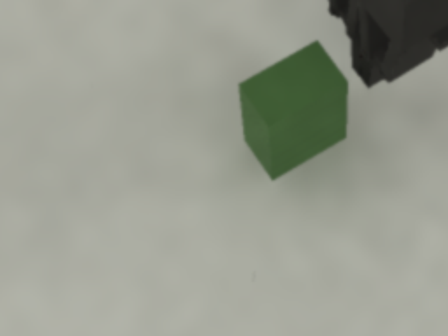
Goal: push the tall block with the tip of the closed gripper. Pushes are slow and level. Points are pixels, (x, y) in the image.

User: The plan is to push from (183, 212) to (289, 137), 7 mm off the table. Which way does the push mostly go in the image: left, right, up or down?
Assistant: right

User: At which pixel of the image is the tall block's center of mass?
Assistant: (294, 111)

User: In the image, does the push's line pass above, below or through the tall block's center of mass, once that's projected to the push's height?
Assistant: Through it

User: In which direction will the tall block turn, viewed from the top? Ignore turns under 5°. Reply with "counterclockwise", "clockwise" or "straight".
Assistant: straight
